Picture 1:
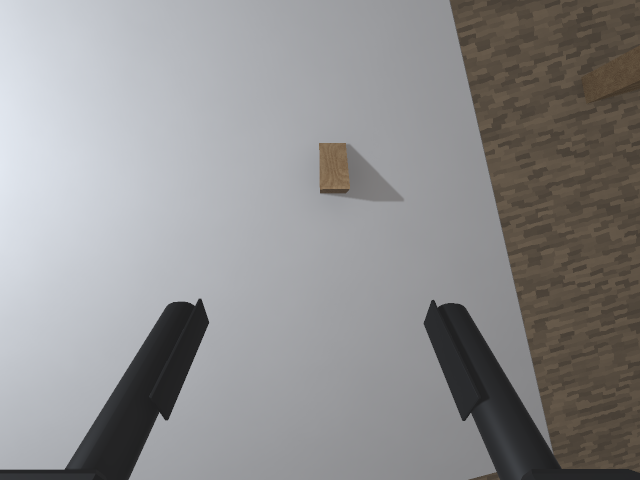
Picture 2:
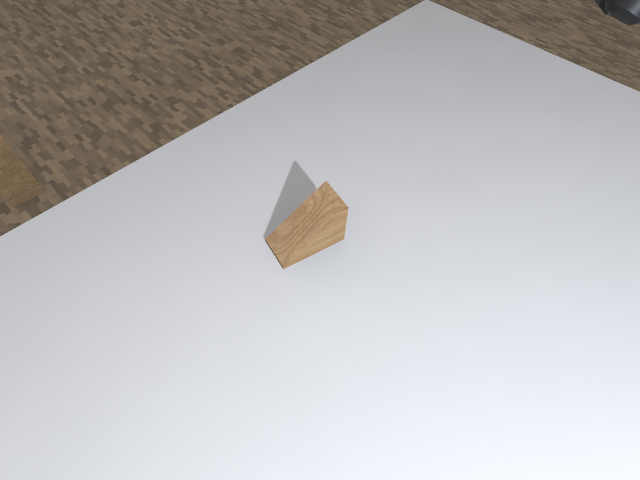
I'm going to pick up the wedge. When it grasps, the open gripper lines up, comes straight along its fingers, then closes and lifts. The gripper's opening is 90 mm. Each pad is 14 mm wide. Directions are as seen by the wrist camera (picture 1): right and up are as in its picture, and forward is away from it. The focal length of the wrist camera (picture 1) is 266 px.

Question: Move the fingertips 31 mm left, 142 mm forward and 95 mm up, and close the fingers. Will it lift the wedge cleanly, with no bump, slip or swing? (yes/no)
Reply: no

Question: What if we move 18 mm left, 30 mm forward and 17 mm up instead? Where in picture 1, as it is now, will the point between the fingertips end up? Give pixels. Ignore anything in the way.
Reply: [283, 263]

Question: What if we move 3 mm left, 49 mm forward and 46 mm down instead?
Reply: [313, 367]
